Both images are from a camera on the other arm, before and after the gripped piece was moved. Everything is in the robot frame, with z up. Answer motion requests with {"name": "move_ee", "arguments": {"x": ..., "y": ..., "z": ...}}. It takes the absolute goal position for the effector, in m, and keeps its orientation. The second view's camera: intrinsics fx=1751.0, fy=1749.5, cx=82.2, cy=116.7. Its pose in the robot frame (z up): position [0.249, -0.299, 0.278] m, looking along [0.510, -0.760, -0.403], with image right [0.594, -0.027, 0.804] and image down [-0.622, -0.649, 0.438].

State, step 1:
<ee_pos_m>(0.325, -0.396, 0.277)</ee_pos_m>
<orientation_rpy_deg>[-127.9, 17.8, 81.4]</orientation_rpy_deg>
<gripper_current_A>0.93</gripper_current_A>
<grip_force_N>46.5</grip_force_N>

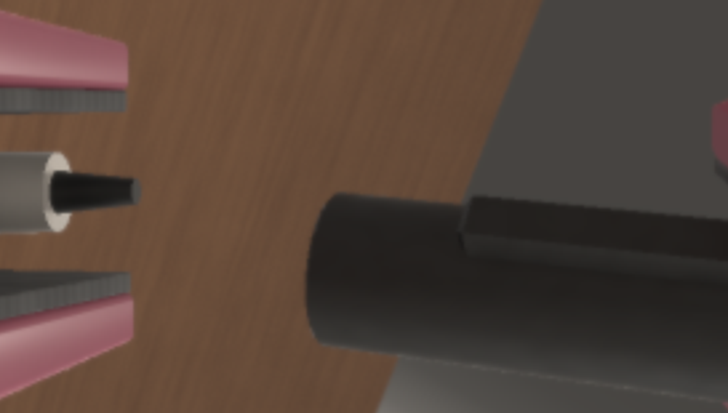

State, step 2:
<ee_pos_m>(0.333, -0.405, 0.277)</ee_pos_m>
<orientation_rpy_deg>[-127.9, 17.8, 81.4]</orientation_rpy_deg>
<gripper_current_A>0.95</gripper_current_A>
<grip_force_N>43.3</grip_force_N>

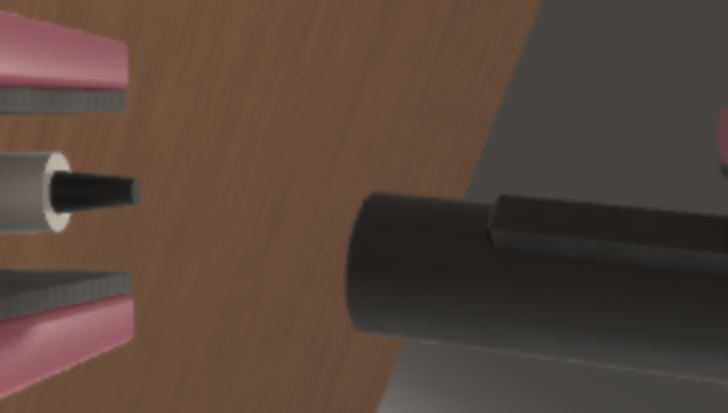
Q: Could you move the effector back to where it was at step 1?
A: {"name": "move_ee", "arguments": {"x": 0.325, "y": -0.396, "z": 0.277}}
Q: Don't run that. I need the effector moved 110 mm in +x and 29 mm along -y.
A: {"name": "move_ee", "arguments": {"x": 0.443, "y": -0.434, "z": 0.277}}
